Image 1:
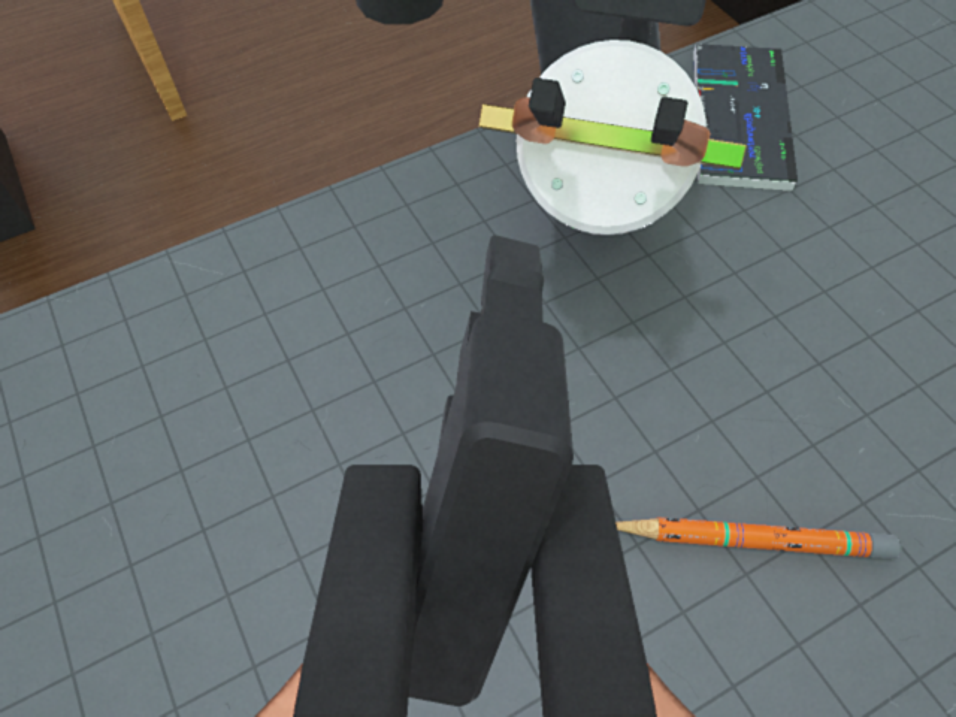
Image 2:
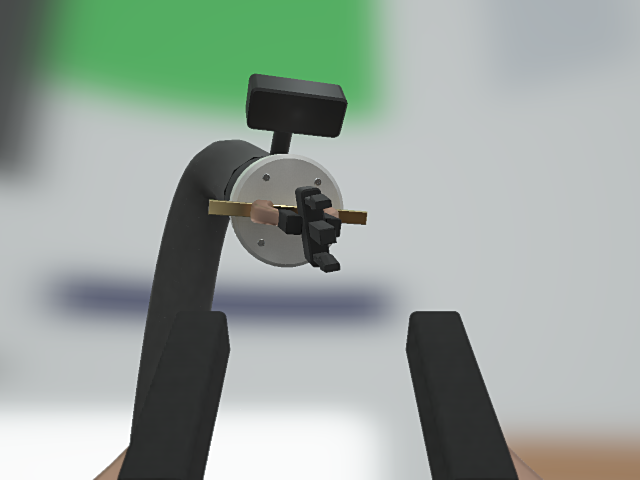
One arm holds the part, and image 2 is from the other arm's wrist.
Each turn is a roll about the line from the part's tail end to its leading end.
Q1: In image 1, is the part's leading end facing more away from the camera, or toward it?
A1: Away
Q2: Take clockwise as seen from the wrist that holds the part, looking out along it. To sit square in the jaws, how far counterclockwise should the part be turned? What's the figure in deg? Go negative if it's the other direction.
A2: 14
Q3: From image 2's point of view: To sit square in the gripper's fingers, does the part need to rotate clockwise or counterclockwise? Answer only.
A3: Clockwise
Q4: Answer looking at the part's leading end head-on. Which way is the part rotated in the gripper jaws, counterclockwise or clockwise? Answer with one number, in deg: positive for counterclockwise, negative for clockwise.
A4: 14
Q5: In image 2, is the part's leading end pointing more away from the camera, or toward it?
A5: Toward
